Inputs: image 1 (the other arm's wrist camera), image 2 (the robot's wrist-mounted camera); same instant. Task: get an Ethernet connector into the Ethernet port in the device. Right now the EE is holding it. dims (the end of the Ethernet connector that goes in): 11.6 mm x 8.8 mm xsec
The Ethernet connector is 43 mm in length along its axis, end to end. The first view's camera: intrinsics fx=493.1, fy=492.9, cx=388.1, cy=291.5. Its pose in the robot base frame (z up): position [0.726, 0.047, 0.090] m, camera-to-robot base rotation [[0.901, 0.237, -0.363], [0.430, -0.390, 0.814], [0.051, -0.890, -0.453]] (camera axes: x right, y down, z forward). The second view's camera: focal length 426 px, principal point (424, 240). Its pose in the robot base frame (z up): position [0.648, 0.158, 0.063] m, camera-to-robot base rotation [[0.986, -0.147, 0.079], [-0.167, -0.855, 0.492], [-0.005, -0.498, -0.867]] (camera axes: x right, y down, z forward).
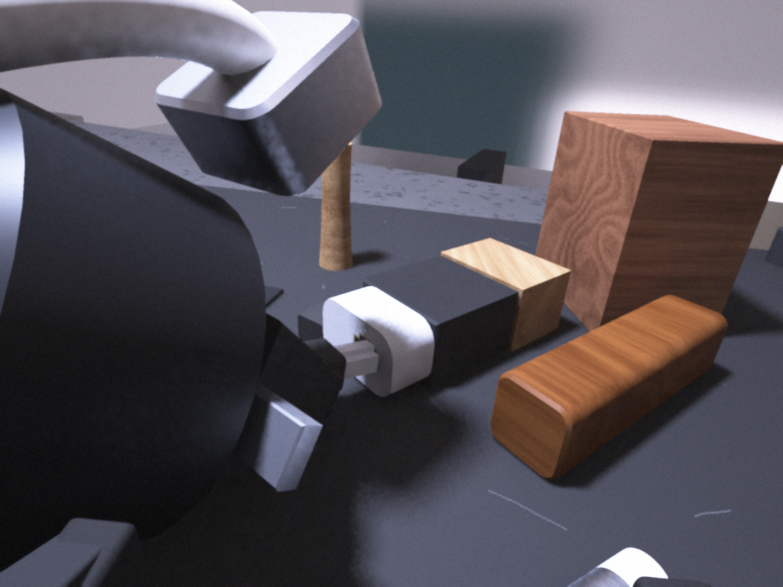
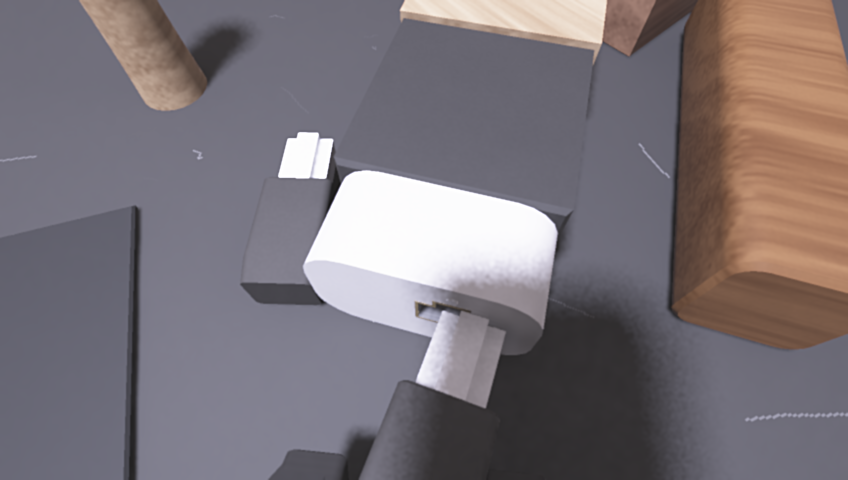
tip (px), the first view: (369, 356)
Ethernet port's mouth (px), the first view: (364, 351)
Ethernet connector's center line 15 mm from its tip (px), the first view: (333, 363)
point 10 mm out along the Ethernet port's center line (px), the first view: (342, 360)
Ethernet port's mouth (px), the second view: (449, 318)
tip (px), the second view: (472, 328)
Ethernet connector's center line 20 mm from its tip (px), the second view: (436, 438)
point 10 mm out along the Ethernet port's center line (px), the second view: (436, 370)
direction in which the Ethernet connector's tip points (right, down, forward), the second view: [0.34, -0.74, 0.58]
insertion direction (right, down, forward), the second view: [0.27, -0.83, 0.48]
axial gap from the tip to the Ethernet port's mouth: 1.1 mm
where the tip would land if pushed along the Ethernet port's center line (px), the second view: (473, 322)
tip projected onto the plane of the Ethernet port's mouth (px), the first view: (371, 355)
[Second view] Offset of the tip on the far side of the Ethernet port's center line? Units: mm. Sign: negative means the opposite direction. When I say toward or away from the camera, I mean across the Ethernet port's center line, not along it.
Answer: -0.9
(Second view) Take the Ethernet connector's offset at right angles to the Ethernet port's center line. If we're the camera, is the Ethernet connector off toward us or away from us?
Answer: toward us
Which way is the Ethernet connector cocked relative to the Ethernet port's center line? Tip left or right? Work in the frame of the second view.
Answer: right
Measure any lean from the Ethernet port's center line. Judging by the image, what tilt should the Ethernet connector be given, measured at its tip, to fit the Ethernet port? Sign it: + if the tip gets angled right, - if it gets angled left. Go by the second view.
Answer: -4°
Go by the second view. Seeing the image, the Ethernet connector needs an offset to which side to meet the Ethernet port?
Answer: The left
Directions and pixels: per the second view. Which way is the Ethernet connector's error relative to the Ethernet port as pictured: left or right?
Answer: Right
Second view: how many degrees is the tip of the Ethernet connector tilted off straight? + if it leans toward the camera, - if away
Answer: -8°
